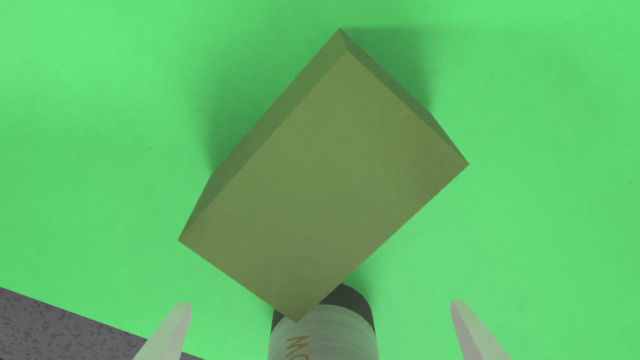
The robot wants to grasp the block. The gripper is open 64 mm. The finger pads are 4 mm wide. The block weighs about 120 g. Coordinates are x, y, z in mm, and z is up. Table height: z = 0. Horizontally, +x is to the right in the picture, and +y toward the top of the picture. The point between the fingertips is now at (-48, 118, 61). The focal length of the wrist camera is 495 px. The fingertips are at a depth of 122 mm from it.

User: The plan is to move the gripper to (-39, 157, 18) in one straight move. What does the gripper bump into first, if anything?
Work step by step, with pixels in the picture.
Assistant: Path of the gripper's tip: (320, 306) to (350, 106)
Height above the table: 61 mm to 18 mm
After 22 mm, a finger hits the block at (213, 229).
Answer: The block
